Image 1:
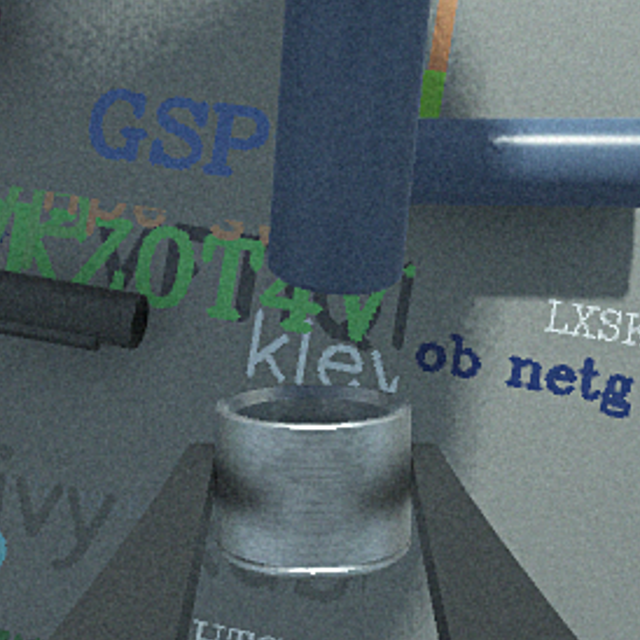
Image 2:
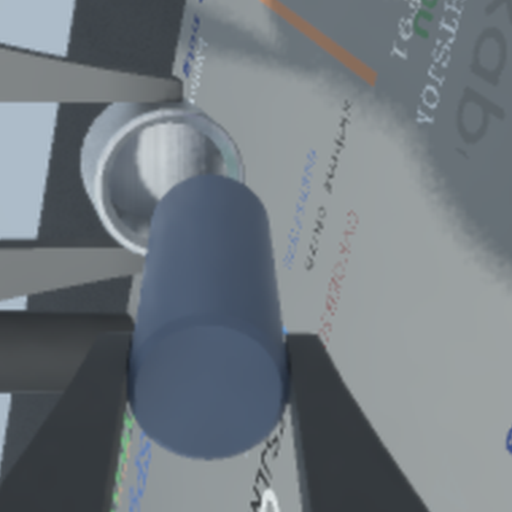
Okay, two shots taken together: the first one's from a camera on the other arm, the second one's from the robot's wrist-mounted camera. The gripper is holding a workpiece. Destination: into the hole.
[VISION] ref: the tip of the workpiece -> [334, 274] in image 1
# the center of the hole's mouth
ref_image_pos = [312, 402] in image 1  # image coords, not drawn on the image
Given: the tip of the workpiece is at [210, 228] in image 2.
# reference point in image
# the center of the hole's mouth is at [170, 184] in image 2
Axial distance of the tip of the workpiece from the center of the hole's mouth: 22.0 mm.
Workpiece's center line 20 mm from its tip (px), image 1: [343, 165]
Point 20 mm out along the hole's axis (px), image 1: [312, 288]
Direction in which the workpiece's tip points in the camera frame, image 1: [-0.08, 0.97, 0.25]
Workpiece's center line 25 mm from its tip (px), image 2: [209, 278]
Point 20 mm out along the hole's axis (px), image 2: [189, 209]
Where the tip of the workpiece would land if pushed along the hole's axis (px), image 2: [188, 200]
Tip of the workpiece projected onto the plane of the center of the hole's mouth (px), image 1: [334, 397]

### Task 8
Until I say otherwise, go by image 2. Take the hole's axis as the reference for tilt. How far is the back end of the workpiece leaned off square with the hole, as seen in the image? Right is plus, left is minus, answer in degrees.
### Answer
-13°

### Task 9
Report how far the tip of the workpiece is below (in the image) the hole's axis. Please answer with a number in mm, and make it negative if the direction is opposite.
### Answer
4

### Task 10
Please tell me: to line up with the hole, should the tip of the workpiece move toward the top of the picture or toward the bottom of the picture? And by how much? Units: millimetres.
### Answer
4 mm up

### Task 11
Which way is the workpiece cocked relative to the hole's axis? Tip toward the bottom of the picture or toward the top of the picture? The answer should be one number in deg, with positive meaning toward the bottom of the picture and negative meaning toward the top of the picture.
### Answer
-4

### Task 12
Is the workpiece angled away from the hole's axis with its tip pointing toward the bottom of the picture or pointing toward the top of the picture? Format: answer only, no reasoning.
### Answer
Up

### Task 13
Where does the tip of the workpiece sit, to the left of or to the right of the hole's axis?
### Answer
Right

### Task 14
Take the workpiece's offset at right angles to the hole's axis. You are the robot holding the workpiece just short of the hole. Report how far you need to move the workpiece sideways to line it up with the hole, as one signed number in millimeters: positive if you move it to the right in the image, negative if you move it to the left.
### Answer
-4 mm

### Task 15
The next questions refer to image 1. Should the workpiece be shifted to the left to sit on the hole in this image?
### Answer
Yes

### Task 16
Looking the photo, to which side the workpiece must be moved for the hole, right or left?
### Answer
Left

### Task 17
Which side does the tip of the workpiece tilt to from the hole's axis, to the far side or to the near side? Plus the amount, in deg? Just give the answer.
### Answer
13 degrees to the far side

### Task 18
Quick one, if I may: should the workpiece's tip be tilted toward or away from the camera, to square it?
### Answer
Toward

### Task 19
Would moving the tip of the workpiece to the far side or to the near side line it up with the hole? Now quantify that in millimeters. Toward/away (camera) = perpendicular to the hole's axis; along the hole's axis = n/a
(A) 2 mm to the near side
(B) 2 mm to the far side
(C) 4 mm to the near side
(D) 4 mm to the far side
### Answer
C

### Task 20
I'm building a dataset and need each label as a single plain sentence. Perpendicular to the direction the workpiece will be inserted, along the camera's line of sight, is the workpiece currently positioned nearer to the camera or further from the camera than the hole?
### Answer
It is positioned further from the camera.
